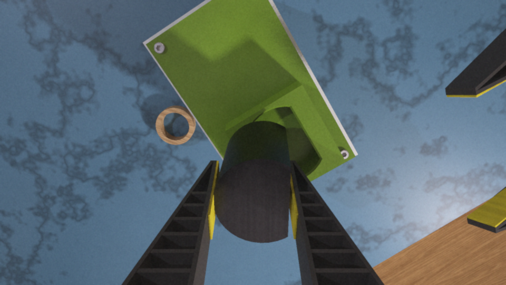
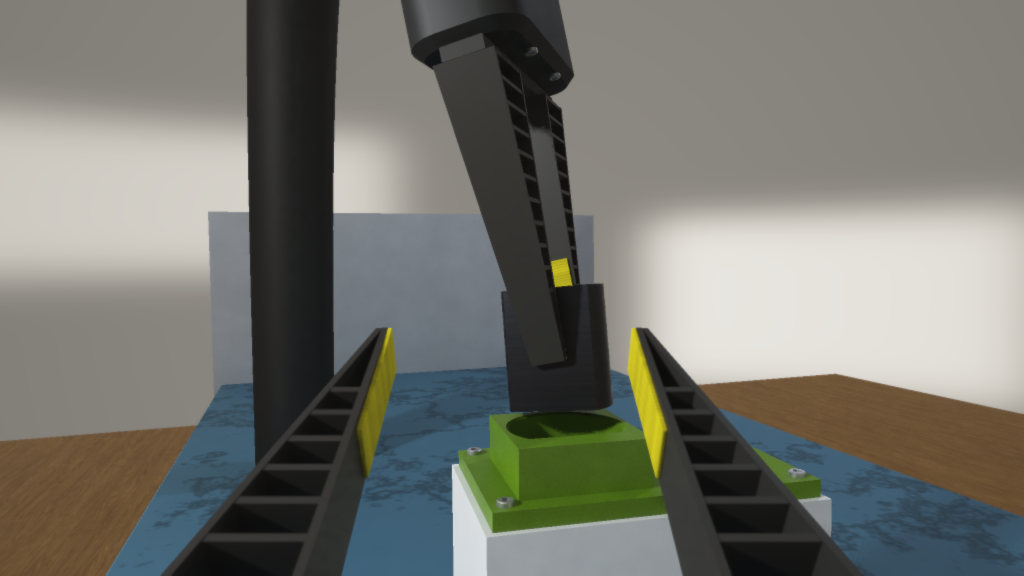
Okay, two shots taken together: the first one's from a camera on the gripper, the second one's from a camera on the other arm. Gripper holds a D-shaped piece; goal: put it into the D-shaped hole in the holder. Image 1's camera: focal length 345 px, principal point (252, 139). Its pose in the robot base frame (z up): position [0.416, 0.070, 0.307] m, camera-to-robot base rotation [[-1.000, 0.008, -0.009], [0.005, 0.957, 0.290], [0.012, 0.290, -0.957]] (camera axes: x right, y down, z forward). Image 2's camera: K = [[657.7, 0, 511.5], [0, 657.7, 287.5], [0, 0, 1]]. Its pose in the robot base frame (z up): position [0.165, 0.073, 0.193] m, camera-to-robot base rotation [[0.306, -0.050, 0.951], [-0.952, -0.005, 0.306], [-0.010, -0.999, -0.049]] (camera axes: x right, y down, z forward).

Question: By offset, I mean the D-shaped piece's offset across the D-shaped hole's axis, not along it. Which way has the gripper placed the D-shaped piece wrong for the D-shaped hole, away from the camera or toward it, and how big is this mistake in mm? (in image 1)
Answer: Away from the camera, 1.9 mm.
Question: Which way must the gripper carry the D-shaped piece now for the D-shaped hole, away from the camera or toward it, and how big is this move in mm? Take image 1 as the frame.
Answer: Toward the camera, 1.9 mm.
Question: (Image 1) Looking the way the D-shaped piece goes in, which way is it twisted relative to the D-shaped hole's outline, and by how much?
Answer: Clockwise, 32°
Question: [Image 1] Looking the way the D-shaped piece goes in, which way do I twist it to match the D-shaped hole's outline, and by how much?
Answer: Counterclockwise, 32°
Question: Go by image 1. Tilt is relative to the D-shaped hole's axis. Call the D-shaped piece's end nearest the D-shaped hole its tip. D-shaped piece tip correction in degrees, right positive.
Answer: -4
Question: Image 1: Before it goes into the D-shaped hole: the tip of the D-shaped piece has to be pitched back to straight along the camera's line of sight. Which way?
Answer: Away from the lens
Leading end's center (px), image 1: (263, 156)
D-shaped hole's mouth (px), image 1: (285, 145)
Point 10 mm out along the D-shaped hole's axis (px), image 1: (287, 151)
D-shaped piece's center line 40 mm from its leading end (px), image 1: (261, 195)
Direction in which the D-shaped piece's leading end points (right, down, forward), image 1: [0.04, -0.37, 0.93]
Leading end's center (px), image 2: (561, 406)
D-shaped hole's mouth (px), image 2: (565, 425)
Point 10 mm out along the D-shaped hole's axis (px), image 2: (565, 398)
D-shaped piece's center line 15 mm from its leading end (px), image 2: (558, 367)
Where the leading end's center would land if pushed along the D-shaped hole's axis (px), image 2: (561, 417)
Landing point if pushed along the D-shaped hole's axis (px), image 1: (262, 153)
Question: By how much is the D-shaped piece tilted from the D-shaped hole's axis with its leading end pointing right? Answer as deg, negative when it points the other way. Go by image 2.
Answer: 4
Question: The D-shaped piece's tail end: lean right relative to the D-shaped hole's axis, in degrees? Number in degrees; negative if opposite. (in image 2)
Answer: -4
